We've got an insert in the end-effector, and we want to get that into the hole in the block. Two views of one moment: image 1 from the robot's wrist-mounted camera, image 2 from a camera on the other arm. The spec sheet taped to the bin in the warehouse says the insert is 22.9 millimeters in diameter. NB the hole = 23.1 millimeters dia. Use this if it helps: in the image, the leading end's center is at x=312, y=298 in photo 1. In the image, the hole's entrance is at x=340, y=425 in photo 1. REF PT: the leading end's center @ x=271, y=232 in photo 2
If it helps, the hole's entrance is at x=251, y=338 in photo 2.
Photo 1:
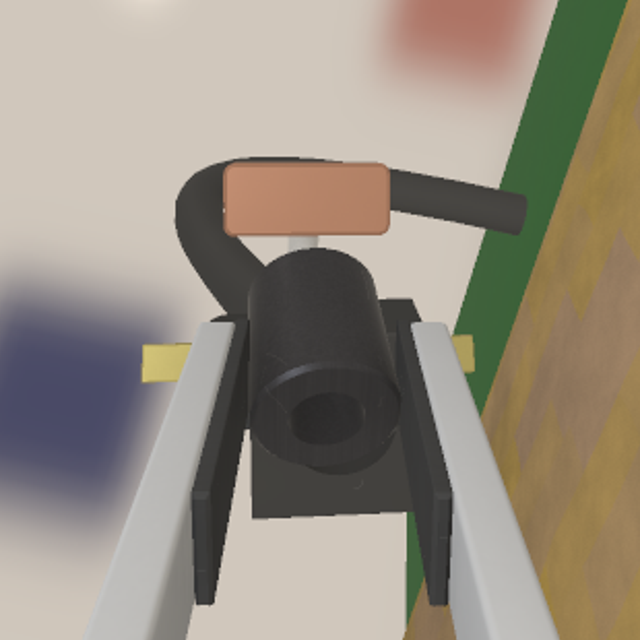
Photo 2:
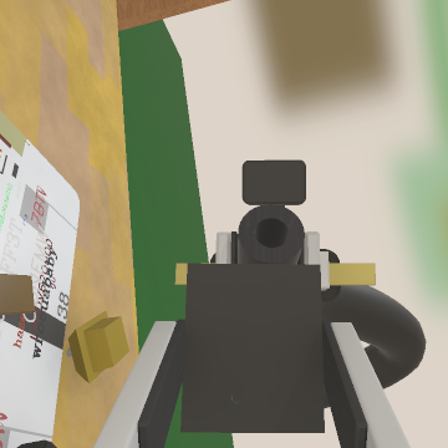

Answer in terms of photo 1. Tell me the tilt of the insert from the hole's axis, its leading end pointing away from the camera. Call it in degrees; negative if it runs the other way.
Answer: -18

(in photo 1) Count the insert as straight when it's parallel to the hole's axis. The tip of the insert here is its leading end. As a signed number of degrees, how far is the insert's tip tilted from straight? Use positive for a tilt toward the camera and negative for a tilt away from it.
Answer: +18°

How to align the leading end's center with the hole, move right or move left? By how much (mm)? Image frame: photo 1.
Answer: right, 2.0 mm

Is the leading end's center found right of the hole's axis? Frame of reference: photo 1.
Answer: no

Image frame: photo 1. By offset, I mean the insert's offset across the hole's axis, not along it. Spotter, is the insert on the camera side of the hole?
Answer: Yes

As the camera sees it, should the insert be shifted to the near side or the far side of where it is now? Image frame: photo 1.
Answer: the far side
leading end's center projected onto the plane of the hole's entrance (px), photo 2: x=273, y=225
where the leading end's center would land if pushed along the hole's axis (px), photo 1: x=308, y=270
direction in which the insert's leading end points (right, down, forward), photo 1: [-0.10, -0.50, 0.86]
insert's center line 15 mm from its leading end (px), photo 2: x=268, y=251
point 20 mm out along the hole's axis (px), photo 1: x=351, y=492
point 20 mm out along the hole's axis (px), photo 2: x=251, y=335
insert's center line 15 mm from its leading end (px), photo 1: x=320, y=363
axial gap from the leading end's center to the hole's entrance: 12.8 mm
